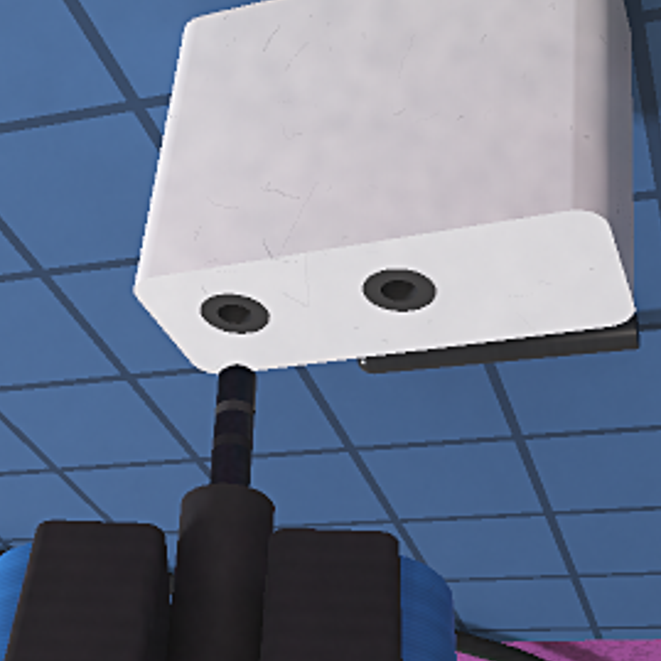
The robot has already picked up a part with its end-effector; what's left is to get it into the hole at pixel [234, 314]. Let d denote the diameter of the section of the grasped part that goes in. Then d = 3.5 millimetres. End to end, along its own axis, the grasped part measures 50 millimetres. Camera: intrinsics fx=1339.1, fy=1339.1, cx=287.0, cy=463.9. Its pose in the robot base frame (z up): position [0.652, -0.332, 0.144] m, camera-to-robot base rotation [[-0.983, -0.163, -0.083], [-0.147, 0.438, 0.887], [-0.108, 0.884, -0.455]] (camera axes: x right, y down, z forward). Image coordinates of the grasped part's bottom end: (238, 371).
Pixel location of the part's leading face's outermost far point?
(237, 379)
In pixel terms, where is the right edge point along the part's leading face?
(251, 373)
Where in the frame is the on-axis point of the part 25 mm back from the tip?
(219, 625)
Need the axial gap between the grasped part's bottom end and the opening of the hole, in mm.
19.2 mm
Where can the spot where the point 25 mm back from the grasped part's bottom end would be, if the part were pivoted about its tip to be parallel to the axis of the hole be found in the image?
(200, 631)
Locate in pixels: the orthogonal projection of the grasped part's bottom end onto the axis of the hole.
(211, 468)
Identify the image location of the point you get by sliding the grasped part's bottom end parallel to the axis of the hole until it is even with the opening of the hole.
(262, 203)
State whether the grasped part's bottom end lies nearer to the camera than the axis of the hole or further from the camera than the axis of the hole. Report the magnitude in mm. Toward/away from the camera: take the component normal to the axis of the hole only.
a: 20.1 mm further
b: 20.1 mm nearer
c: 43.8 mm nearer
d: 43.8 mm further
b
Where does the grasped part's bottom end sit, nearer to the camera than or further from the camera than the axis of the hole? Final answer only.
Nearer
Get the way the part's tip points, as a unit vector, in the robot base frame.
[0.06, 0.07, -1.00]
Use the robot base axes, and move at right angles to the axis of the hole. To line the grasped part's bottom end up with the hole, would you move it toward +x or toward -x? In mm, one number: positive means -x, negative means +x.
-0.5
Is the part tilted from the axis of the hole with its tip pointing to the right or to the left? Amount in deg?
Left, 3.3°
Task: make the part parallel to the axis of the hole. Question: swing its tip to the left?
No
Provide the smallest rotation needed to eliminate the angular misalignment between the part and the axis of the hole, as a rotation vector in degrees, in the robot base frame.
[-4, 3, 0]
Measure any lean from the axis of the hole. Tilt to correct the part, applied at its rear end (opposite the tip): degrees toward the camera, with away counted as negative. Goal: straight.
-4.2°
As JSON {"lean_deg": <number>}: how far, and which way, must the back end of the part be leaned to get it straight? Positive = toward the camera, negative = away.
{"lean_deg": -4.2}
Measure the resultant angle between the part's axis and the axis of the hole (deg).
5.3°
